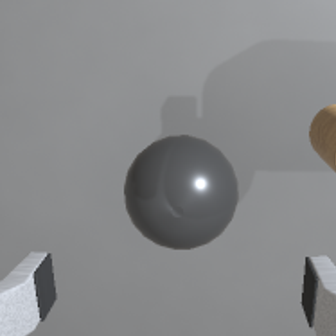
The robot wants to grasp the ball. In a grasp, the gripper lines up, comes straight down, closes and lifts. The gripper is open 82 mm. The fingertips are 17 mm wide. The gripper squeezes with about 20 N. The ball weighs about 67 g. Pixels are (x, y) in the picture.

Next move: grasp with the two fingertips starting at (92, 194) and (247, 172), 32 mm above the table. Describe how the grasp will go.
It's held firmly, and lifts cleanly.
